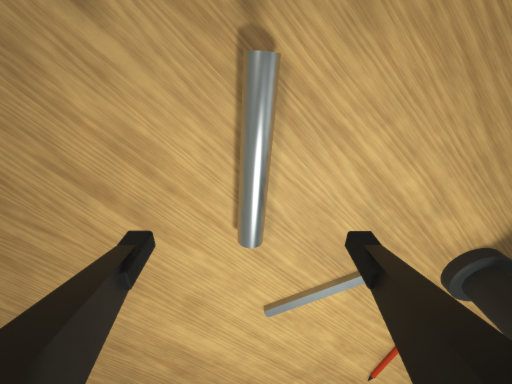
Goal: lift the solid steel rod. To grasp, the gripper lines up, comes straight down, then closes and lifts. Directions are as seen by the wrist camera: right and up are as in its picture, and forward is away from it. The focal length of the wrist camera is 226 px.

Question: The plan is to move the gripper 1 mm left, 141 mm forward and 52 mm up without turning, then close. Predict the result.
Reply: It's held firmly, and lifts cleanly.
